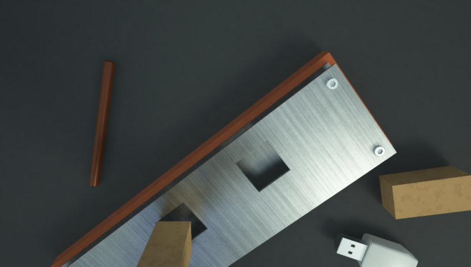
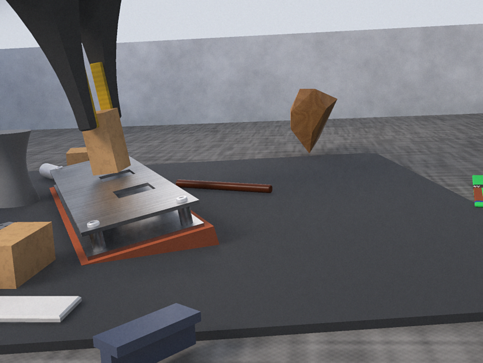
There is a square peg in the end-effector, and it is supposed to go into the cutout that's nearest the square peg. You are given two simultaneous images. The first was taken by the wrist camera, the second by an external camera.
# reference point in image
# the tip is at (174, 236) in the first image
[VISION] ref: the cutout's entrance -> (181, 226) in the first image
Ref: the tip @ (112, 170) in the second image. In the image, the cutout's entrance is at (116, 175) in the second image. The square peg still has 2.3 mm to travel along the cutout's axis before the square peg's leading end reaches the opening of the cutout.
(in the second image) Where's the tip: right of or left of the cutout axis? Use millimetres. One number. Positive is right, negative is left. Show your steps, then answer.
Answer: Tip at (112, 170), cutout at (116, 175)
Gap along the axis ≈ 2.3 mm
Pushed straight in, it lands at (113, 174)
Its miss has a component of 3.1 px left
Scale that way ≈ 1.94 px/mm
Offset = 3.1 / 1.94 = 1.6 mm
=> -1.6

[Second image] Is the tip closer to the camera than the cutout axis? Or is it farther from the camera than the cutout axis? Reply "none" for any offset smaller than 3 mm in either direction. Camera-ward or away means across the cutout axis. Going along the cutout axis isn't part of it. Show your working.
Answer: The second image: tip at (112, 170), cutout at (116, 175)
The first image: tip at (174, 236), cutout at (181, 226)
Let g be the gap along the axis, d the offset away from the second image's camera, and s the offset to the right in the second image
s ≈ -1.6 mm
In the second image it looks 3.1 mm out along the axis: 0.98 g + 0.18 d = 3.1
In the first image it looks -1.6 mm across the axis (right is positive): -0.66 d - 0.75 s = -1.6
Solving: g = 2.4 mm, d = 4.2 mm
=> Farther
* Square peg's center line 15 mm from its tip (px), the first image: (167, 258)
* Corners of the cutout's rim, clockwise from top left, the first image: (155, 223), (183, 202), (207, 228), (179, 248)
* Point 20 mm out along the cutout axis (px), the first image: (172, 254)
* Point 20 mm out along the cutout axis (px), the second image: (107, 138)
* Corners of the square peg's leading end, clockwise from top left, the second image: (93, 175), (106, 168), (130, 165), (117, 172)
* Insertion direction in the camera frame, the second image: [0.18, 0.95, 0.23]
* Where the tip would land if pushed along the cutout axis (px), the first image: (175, 233)
